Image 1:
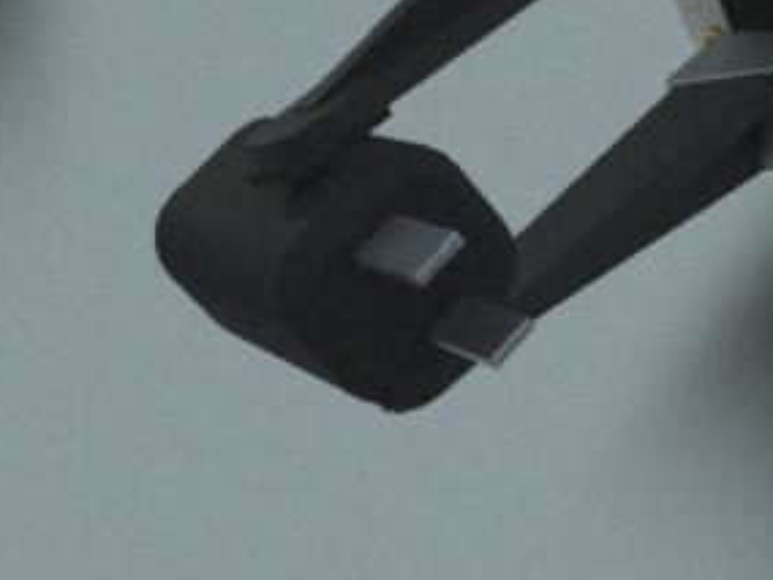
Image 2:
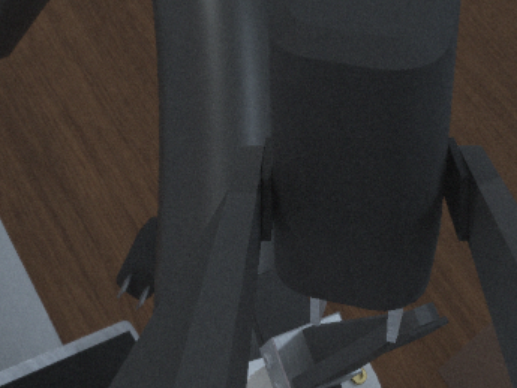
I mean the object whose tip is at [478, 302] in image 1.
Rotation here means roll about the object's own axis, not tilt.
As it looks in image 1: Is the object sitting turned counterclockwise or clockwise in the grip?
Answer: counterclockwise

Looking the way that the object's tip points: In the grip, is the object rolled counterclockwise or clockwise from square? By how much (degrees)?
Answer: clockwise, 15 deg

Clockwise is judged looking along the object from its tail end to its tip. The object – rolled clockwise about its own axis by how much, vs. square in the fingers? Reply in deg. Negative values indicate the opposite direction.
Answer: 15
